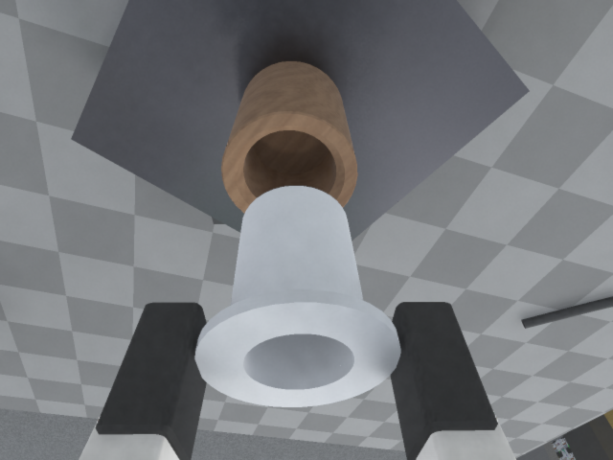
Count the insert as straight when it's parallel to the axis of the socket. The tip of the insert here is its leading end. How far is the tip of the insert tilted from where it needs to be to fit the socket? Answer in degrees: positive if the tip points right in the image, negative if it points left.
-2°

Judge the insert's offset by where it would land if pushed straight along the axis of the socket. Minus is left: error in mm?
1.6 mm

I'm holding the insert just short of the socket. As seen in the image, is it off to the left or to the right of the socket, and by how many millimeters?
To the right, 1.6 mm

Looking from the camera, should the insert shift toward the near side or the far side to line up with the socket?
Near side

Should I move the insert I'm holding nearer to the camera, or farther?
I should move it nearer.
